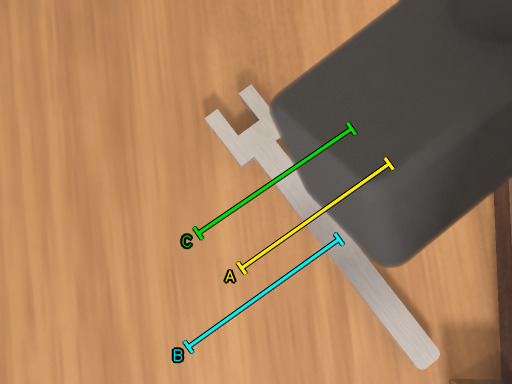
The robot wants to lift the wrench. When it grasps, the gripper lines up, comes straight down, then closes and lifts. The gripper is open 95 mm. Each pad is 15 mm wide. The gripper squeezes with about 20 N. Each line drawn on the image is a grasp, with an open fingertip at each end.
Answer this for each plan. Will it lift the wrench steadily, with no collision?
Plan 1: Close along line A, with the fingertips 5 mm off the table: Yes.
